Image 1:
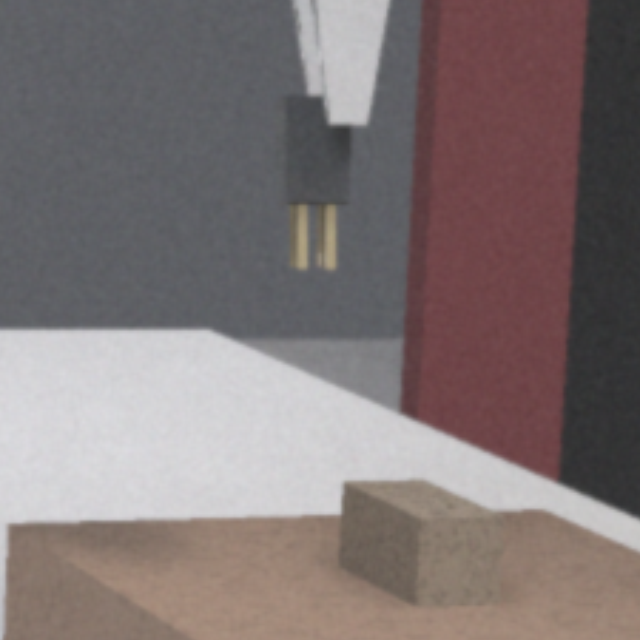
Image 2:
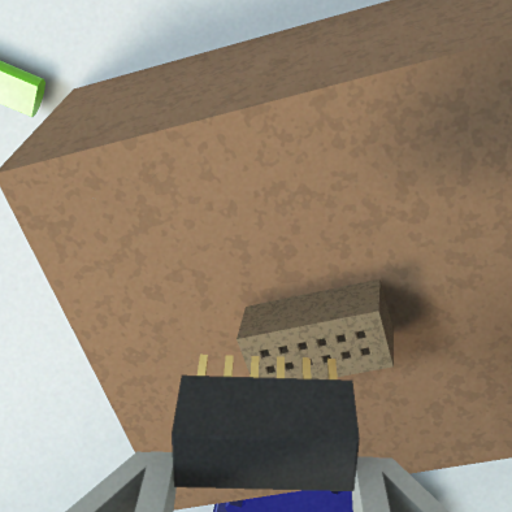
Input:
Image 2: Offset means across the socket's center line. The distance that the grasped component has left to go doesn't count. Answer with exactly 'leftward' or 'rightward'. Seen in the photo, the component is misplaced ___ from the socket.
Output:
leftward

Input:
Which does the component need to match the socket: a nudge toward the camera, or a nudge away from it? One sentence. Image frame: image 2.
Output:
It needs a nudge away from the camera.

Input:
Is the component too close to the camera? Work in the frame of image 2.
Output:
Yes.

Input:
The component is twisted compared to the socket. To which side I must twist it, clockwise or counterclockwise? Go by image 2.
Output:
Counterclockwise

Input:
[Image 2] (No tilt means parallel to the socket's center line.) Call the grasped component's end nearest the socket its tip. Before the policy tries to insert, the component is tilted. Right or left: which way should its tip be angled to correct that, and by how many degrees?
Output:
Right, 6 degrees

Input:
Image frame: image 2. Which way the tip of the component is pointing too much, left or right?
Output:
It points too much to the left.

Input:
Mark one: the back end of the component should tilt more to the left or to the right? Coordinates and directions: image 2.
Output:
left

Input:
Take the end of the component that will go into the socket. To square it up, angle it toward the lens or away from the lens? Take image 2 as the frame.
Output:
Toward the lens
